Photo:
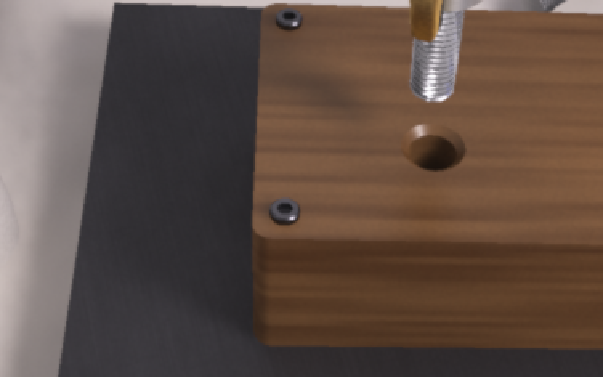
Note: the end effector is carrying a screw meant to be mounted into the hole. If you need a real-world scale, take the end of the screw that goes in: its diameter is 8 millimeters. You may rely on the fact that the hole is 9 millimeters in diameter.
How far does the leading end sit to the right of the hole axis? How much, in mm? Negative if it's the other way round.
-1.7
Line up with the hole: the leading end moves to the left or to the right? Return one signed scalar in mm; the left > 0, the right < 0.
-1.7
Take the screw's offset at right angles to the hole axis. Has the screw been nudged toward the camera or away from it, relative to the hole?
Away from it
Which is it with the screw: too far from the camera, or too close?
Too far from the camera, 0.8 mm.
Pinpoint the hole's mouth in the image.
(433, 147)
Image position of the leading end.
(431, 86)
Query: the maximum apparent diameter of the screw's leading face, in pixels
44 px
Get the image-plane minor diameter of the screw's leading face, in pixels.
31 px
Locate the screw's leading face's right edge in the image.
(453, 89)
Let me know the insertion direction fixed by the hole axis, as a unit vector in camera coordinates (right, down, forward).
[-0.08, 0.65, 0.75]
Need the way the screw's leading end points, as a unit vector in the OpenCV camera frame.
[-0.07, 0.63, 0.77]
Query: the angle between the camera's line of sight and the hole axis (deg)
44°
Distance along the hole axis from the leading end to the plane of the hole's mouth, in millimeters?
14.2 mm
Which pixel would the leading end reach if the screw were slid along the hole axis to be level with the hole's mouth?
(424, 143)
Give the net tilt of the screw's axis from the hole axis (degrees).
2°
